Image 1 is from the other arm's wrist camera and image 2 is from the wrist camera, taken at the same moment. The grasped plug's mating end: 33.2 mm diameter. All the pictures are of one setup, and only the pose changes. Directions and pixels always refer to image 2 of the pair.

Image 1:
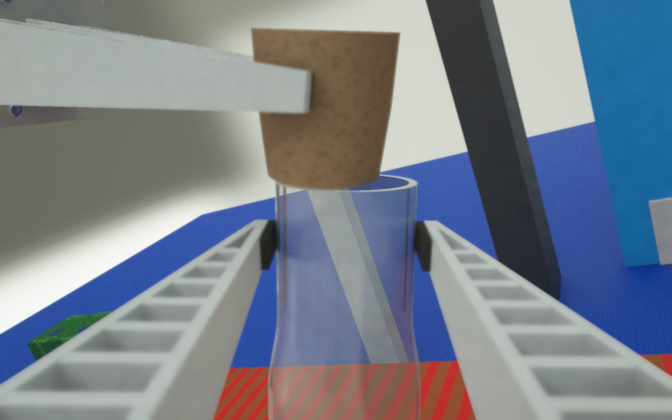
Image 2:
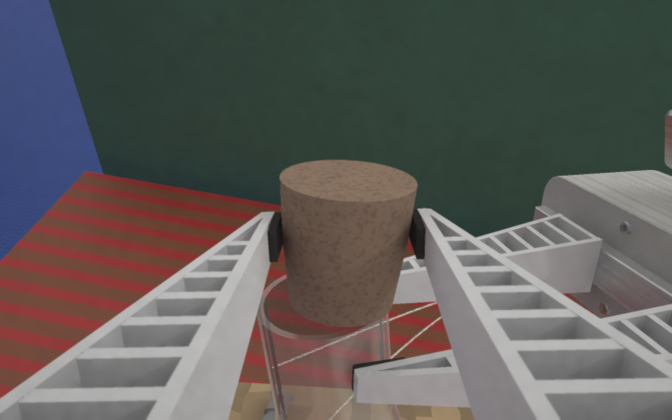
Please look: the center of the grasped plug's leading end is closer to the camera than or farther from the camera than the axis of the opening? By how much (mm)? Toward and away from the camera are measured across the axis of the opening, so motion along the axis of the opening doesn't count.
closer, 5.1 mm
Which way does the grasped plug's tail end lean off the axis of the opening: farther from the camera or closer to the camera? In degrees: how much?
farther, 3°
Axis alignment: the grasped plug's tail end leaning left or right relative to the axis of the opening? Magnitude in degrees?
right, 9°
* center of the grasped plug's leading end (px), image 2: (341, 297)
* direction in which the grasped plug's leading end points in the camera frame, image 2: [-0.05, 0.93, 0.36]

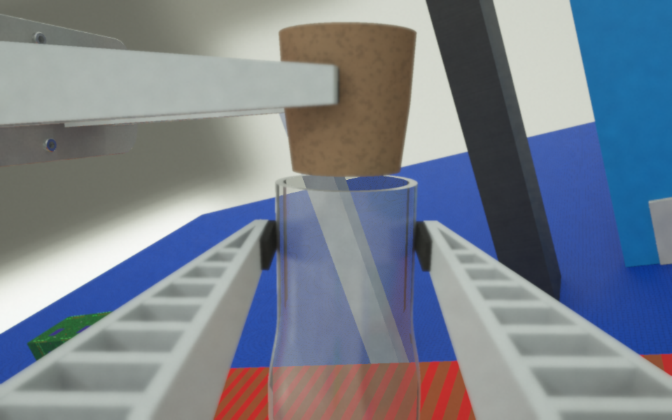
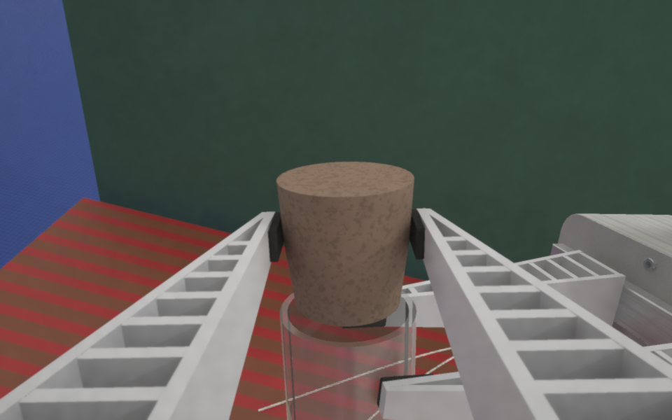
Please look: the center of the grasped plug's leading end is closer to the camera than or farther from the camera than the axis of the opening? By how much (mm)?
0.0 mm
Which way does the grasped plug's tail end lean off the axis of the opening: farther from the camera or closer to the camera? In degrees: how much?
0°
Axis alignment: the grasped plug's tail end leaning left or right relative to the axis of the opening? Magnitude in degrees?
0°
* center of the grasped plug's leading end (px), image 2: (347, 298)
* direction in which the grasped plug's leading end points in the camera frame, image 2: [0.02, 0.95, 0.32]

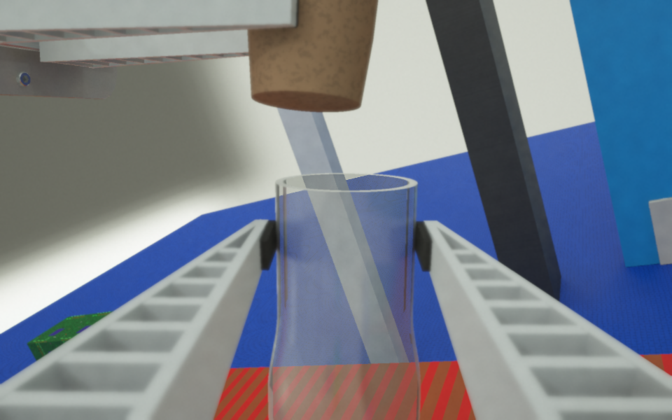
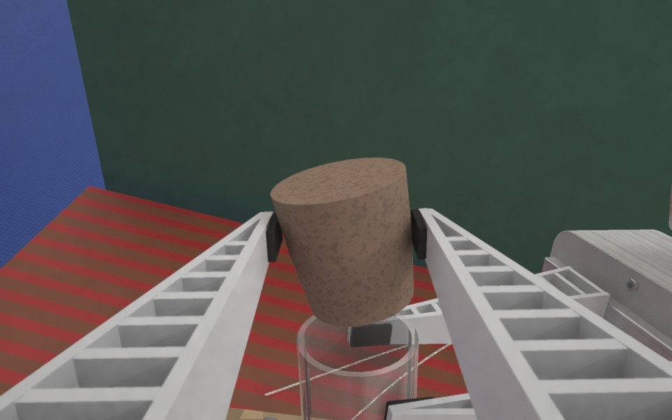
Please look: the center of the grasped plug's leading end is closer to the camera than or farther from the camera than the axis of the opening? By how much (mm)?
closer, 10.7 mm
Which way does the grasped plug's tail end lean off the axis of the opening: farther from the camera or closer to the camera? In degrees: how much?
farther, 1°
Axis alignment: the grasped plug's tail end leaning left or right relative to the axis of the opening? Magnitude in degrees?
left, 10°
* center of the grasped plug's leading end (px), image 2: (361, 296)
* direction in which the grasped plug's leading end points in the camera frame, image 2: [0.19, 0.92, 0.34]
